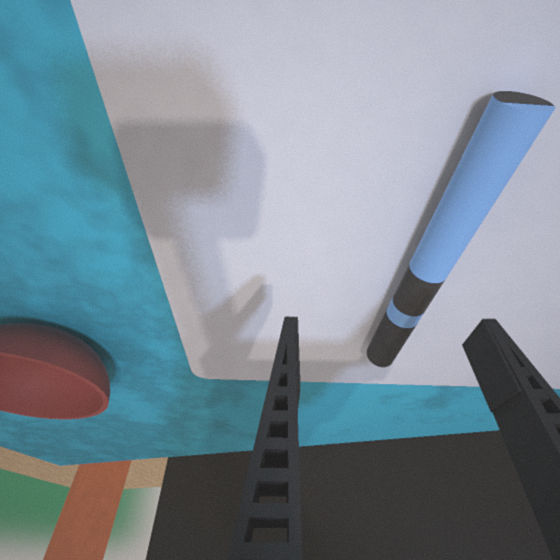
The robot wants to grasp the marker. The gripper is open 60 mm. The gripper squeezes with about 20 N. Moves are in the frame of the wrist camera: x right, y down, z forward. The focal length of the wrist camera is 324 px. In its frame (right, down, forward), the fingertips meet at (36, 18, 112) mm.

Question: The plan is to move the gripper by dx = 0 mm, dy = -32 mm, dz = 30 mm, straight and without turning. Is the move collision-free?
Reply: No.

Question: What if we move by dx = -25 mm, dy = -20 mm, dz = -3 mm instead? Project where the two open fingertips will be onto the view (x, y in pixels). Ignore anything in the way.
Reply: (224, 272) and (403, 274)

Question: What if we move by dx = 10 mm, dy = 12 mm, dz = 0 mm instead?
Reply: (327, 363) and (501, 365)

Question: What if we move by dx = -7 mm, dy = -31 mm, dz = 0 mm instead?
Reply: (277, 241) and (451, 243)
